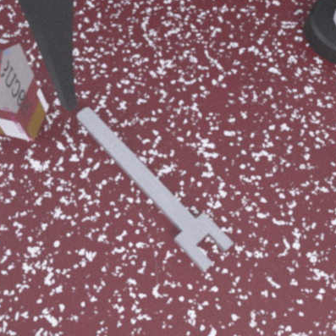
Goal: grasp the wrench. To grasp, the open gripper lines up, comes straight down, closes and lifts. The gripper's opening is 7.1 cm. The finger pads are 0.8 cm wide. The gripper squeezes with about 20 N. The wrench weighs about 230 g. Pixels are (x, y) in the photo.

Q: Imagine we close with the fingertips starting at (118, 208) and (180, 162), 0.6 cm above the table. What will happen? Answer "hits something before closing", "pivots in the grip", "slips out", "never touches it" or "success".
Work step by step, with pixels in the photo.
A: Way in: clear.
The fingers overlap it by 0.3 cm from their tips.
Width at the pads: 1.5 cm
Once gripped, the pads press on it head-on.
Weight: about 230 g
Center of mass: (151, 186), 0.2 cm horizontally from the middle of where it's gripped
The pads can hold that.
Answer: success
